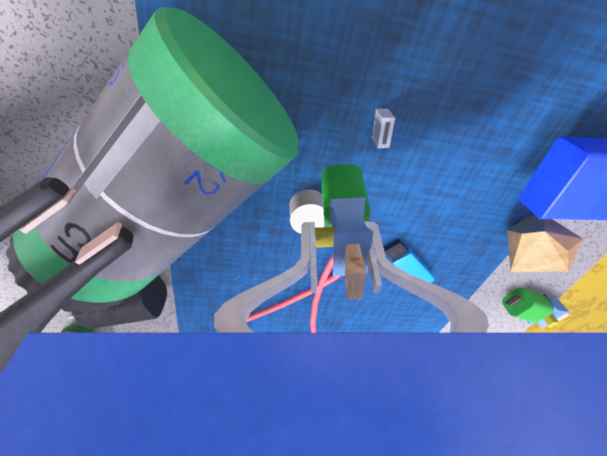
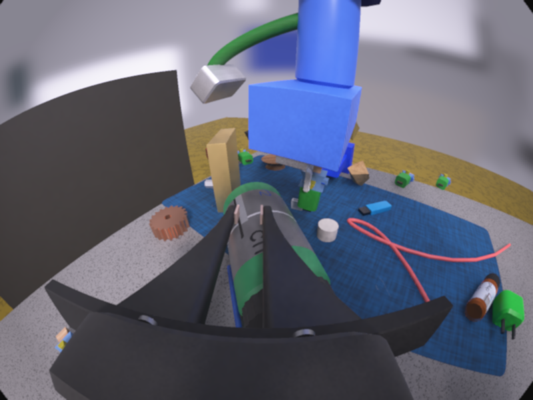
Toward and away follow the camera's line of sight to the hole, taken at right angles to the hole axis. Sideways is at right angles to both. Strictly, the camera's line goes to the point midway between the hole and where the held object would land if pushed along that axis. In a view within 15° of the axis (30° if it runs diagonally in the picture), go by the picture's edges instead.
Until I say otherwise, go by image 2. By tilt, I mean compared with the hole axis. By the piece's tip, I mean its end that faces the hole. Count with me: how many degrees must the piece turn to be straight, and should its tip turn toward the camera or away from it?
5 degrees, toward the camera.
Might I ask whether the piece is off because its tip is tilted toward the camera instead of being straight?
No
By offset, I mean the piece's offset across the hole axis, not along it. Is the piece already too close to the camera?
Yes
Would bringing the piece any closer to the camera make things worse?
Yes
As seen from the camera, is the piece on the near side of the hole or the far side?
near
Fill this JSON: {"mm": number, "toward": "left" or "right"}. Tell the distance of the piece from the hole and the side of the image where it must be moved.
{"mm": 11, "toward": "left"}
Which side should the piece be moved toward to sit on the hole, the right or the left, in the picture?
left
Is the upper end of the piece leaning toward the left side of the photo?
No
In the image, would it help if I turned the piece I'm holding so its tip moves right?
Yes
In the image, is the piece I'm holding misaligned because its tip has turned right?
No
